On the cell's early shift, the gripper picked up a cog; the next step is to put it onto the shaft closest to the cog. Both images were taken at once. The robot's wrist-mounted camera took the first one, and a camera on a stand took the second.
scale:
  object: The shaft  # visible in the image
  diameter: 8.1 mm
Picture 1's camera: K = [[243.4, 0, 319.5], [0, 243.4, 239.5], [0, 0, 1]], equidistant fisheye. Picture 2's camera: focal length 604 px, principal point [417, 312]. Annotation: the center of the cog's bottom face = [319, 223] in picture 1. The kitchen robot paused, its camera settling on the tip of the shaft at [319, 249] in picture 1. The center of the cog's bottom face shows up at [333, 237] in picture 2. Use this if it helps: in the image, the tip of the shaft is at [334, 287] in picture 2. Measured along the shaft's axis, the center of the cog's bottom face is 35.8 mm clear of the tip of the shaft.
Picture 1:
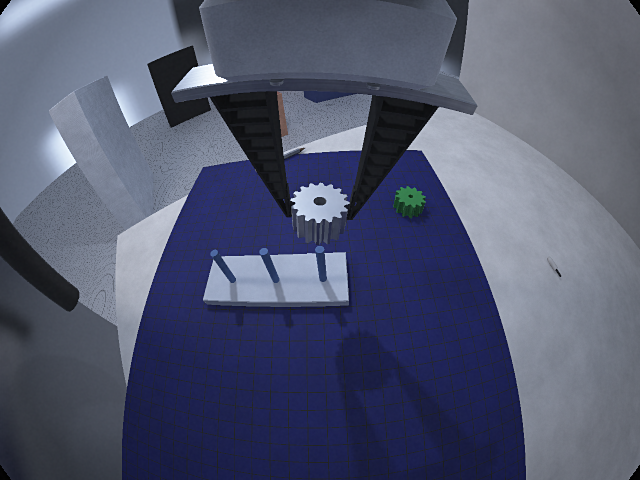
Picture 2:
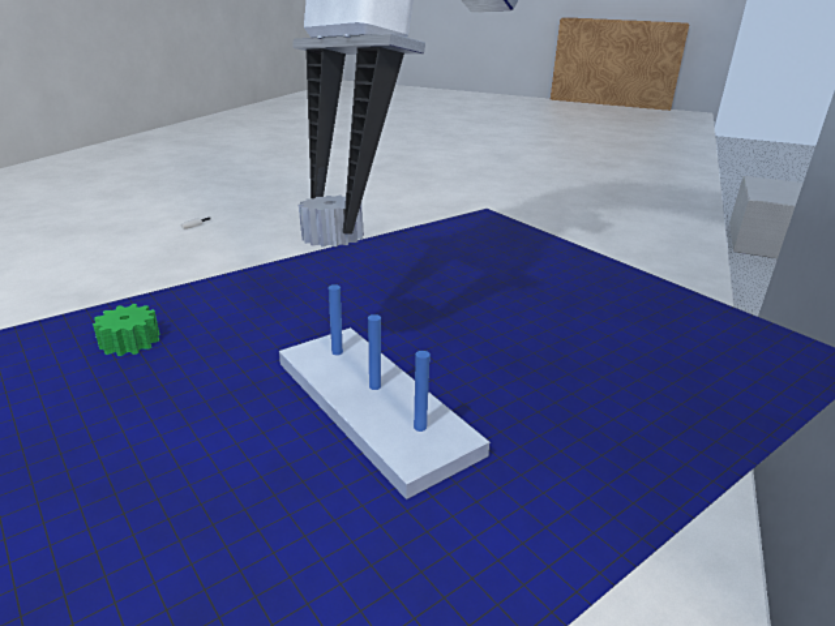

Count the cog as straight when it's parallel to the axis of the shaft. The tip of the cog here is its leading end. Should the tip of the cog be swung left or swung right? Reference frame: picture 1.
It should be swung right.
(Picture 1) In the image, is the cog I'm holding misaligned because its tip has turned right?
No
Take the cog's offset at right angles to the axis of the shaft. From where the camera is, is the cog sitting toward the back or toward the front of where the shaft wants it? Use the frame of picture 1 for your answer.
front
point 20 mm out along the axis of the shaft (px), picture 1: [318, 235]
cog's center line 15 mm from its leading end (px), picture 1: [319, 209]
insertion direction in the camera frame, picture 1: [0.07, 0.62, 0.78]
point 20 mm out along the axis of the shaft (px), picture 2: [333, 260]
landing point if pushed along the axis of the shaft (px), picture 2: [335, 285]
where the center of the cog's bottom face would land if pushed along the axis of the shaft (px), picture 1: [321, 251]
